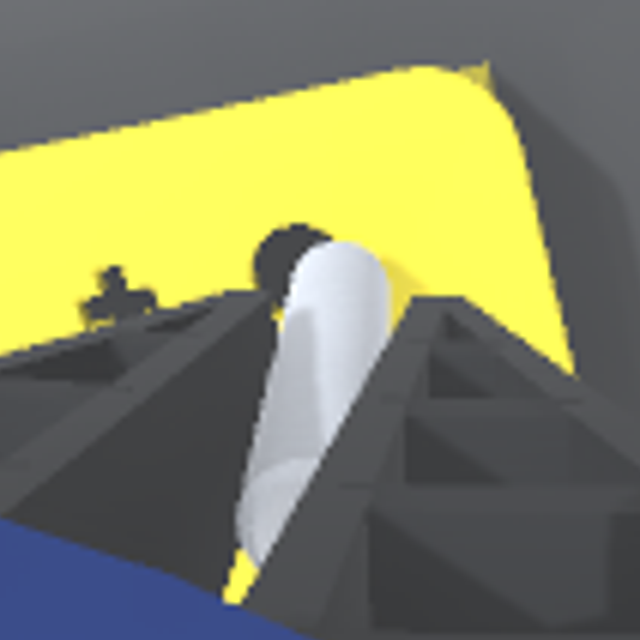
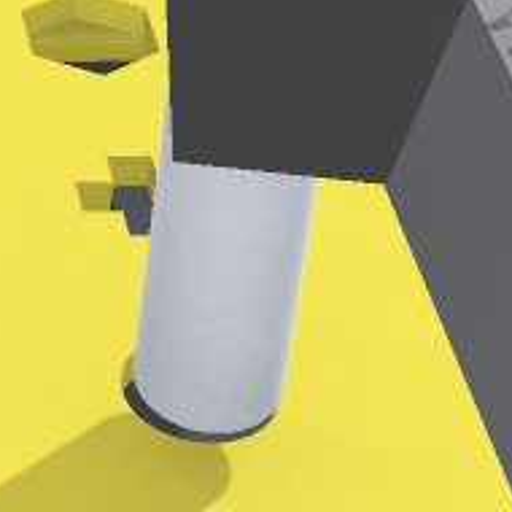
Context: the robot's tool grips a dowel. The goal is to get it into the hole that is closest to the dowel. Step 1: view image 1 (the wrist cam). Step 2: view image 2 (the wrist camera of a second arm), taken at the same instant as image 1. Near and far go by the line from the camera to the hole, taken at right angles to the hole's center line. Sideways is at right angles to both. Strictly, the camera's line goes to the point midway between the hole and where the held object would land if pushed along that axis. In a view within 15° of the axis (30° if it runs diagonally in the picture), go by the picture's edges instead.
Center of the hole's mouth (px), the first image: (300, 273)
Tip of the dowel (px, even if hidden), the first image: (340, 285)
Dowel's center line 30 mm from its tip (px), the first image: (327, 398)
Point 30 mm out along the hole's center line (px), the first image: (246, 377)
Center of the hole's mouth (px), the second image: (199, 387)
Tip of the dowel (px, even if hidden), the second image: (206, 387)
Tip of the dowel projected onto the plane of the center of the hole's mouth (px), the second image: (199, 435)
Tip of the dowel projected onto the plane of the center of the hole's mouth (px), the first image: (344, 274)
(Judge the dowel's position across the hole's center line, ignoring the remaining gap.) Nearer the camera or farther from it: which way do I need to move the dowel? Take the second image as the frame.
Farther from it.
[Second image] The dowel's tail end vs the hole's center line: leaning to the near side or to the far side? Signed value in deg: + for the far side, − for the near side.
-4
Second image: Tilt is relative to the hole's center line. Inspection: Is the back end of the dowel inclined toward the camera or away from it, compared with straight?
The back end is inclined 4° toward the camera.
